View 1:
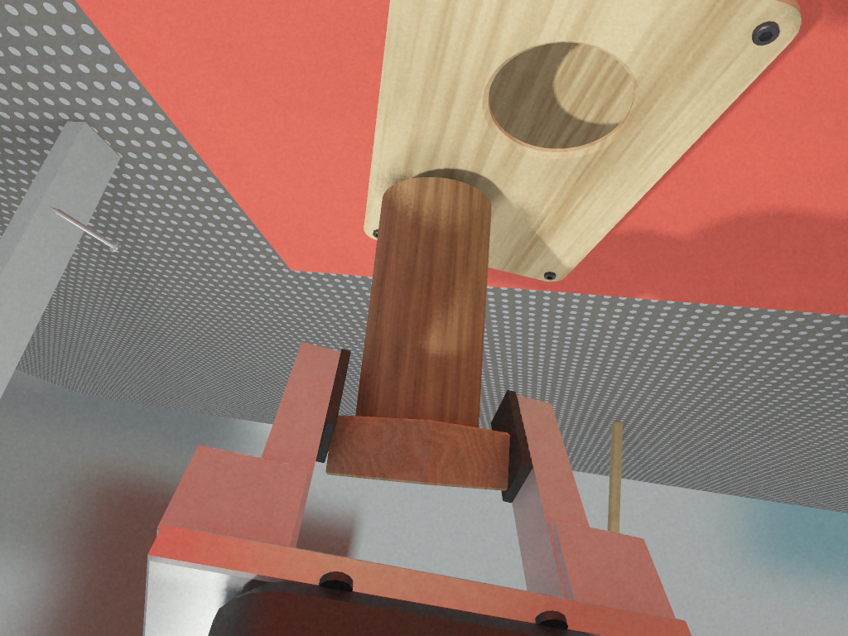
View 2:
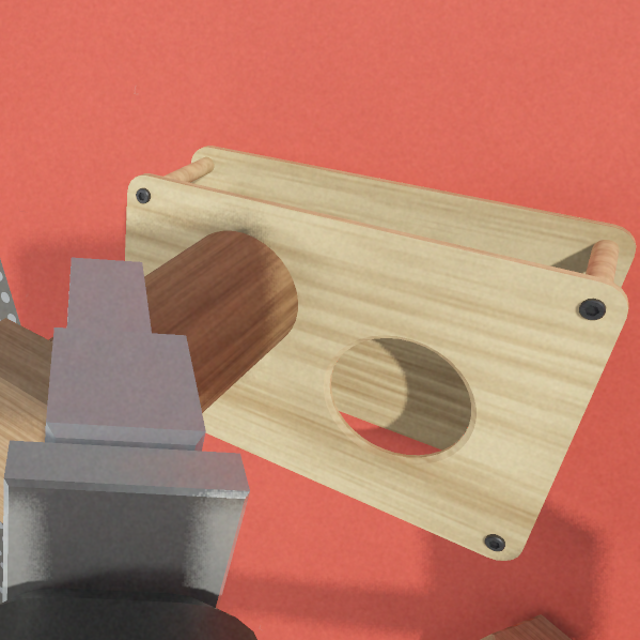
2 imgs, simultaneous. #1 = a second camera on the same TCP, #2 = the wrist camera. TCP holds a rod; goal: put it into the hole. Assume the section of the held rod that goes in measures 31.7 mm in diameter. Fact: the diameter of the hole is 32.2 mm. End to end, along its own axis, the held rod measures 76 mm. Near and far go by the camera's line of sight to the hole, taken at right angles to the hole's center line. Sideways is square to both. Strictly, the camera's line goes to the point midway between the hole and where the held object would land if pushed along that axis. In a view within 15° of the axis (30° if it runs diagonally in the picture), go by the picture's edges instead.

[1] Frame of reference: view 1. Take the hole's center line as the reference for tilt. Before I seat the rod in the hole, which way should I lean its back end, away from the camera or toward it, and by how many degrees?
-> Toward the camera, by 7 degrees.
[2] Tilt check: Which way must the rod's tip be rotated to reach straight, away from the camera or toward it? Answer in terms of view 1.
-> The tip must be rotated 7° away from the camera.
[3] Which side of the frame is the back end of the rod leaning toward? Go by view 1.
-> Right
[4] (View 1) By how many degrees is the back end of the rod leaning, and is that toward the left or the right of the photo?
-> 5°, toward the right.
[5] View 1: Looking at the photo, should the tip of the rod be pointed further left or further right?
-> It should be pointed further right.
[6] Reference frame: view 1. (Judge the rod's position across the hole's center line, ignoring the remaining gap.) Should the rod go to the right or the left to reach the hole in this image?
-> The right
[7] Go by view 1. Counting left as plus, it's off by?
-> 26.4 mm
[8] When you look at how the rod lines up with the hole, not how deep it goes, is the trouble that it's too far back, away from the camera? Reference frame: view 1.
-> Yes
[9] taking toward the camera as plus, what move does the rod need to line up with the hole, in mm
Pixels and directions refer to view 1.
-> +36.1 mm
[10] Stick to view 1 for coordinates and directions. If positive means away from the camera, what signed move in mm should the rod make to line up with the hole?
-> -36.1 mm
